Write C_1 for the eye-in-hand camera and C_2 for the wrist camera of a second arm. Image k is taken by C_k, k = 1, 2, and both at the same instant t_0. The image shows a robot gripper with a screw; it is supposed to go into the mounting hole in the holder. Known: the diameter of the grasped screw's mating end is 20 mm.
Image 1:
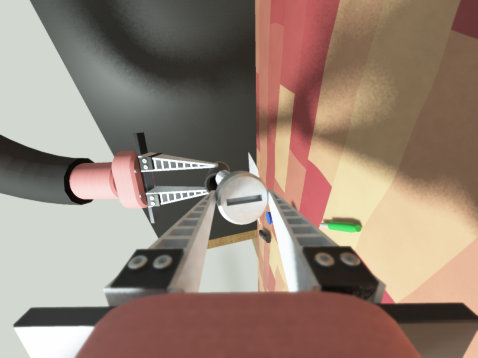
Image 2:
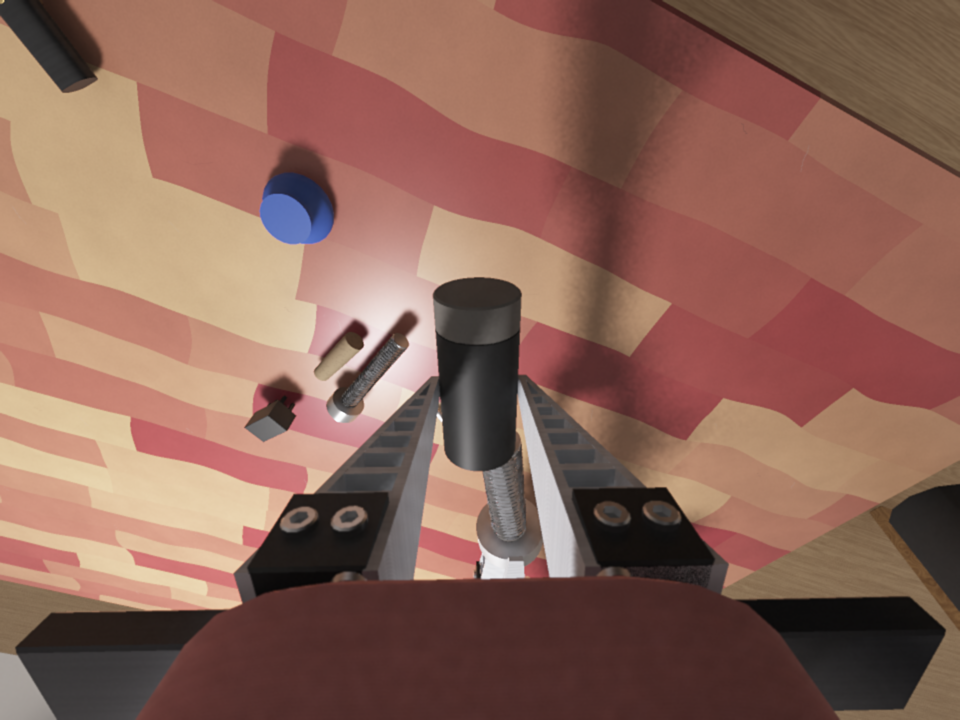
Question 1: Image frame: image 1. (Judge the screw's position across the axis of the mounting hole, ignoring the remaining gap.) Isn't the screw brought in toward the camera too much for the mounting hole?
Yes
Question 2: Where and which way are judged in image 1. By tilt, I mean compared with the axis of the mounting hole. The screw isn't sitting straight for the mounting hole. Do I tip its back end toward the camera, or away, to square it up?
Away
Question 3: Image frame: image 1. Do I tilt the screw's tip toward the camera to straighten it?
Yes.
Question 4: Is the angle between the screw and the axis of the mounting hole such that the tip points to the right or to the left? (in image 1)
left
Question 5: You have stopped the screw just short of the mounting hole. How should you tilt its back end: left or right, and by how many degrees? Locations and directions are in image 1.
Left, 10°
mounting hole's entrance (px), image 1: (216, 184)
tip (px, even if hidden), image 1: (224, 178)
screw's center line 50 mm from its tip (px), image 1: (232, 187)
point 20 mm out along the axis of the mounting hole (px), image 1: (215, 190)
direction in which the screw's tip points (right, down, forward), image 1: [-0.23, -0.17, 0.96]
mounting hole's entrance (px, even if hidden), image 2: (479, 445)
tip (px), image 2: (499, 441)
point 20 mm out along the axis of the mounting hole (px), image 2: (480, 480)
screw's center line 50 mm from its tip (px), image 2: (506, 500)
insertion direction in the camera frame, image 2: [-0.01, -0.87, -0.50]
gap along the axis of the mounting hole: 6 mm
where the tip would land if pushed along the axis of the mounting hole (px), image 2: (499, 431)
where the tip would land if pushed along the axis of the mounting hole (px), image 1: (224, 176)
